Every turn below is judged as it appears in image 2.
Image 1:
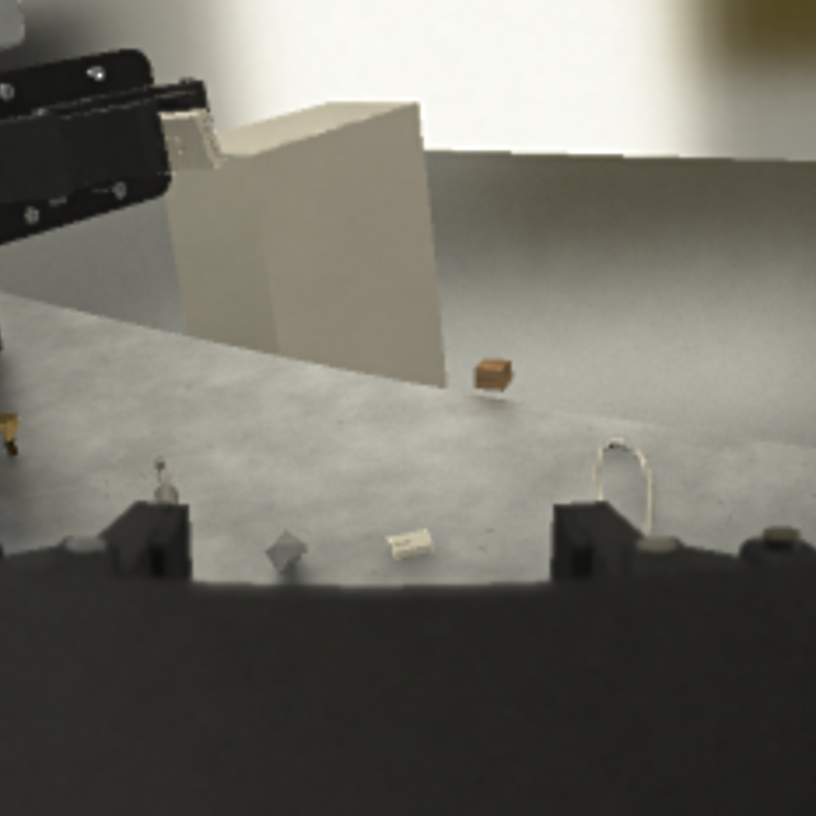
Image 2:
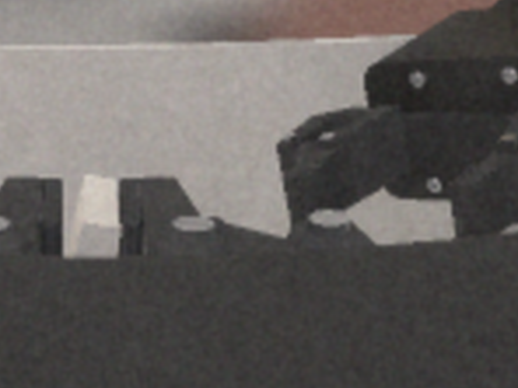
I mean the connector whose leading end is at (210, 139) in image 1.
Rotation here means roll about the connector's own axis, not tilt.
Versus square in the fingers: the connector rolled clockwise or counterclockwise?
Clockwise
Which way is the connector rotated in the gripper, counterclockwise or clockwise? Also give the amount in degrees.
Clockwise, 11.8°
